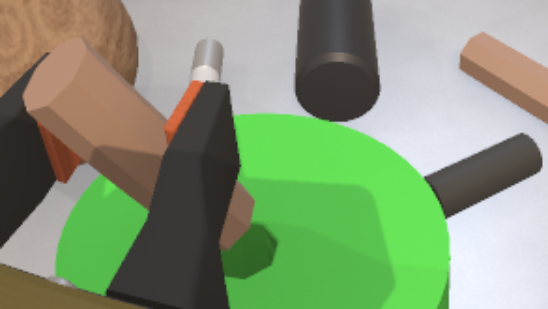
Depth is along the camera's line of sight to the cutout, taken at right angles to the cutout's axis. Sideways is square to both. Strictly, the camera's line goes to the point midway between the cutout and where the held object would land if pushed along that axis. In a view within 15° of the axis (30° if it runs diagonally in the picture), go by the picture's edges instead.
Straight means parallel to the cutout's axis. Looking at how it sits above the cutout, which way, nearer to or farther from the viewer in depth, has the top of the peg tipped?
Toward the viewer
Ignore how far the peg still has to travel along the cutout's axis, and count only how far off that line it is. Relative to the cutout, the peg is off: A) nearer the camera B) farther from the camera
B
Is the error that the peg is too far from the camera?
Yes
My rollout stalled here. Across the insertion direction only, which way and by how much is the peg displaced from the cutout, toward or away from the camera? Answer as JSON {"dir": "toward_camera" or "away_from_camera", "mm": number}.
{"dir": "away_from_camera", "mm": 2.1}
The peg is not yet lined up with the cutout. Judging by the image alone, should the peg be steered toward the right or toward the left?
Toward the right
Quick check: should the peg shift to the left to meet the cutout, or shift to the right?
It should shift to the right.
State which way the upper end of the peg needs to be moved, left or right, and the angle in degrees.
Right, 29.8 degrees
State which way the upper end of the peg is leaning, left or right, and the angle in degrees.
Left, 29.8 degrees
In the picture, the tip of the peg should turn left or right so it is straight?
left
